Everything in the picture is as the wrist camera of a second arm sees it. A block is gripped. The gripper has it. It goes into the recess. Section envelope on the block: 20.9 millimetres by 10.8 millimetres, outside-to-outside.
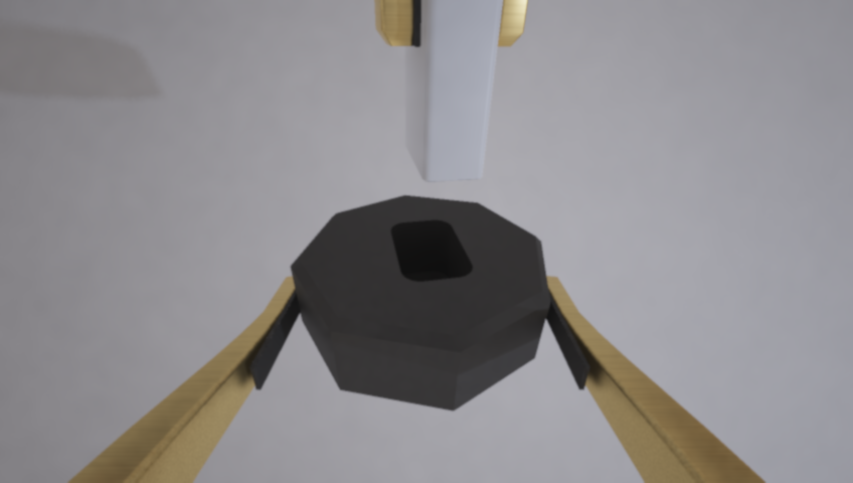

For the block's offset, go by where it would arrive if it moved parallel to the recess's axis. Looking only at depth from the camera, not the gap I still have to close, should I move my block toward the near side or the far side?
Toward the far side.
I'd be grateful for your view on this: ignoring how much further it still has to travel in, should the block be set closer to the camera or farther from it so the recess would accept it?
farther
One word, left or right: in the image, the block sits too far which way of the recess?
right
